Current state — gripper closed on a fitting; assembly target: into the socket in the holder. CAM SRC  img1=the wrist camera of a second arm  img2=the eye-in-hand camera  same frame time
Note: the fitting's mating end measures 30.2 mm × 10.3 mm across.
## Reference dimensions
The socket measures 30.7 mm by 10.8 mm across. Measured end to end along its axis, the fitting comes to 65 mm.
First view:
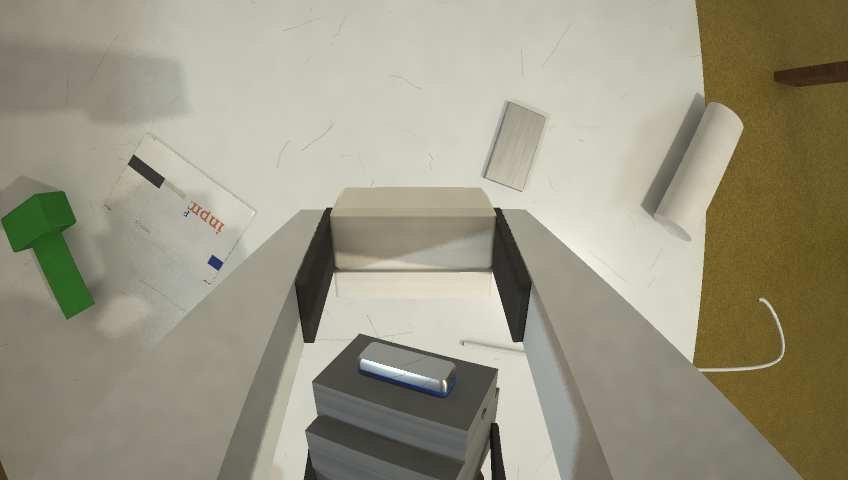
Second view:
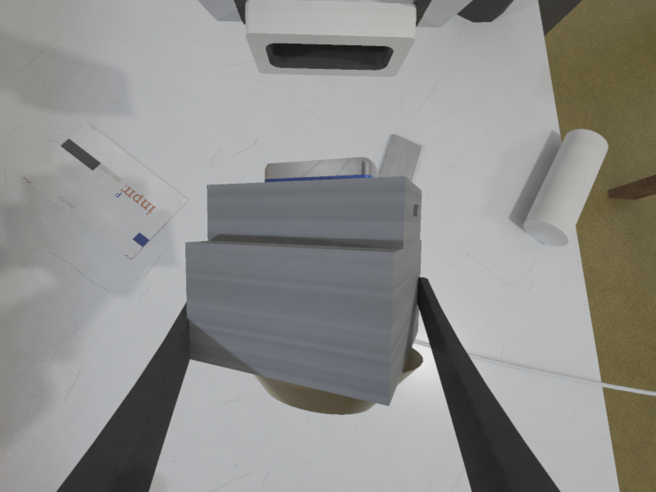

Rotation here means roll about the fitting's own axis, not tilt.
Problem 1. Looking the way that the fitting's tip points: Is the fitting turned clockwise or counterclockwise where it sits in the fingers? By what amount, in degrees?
24.5 degrees counterclockwise

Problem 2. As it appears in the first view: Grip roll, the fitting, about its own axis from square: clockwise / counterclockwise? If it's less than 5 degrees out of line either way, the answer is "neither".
clockwise

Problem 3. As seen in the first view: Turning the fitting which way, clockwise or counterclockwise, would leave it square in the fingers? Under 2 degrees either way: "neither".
counterclockwise
